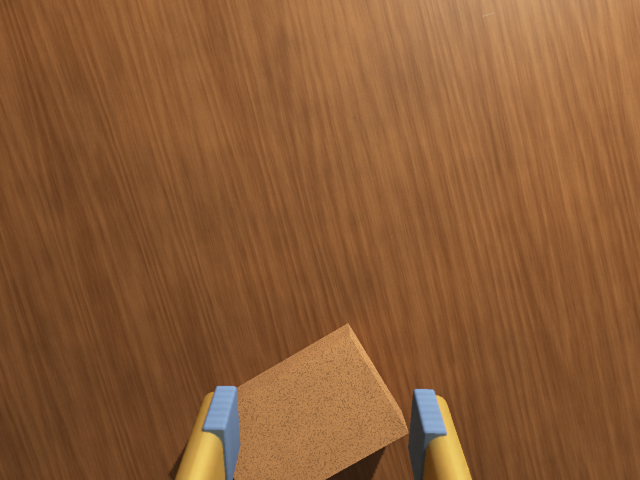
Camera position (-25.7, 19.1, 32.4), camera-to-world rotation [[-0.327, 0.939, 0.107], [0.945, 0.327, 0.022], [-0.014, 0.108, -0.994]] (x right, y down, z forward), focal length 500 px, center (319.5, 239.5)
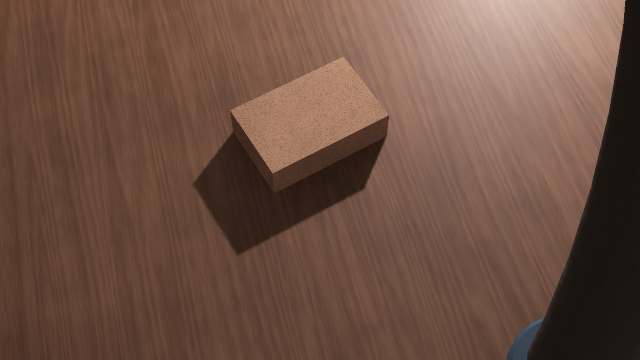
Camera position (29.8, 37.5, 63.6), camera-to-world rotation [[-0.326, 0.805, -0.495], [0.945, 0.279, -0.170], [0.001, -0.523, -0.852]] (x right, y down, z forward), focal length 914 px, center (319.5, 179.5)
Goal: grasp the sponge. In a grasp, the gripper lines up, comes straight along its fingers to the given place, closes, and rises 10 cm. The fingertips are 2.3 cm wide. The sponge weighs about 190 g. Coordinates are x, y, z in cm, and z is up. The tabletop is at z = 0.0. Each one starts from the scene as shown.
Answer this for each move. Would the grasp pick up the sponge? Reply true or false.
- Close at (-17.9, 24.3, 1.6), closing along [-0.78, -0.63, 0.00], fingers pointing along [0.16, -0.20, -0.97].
false
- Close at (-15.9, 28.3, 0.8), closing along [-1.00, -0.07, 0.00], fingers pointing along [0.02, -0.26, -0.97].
false
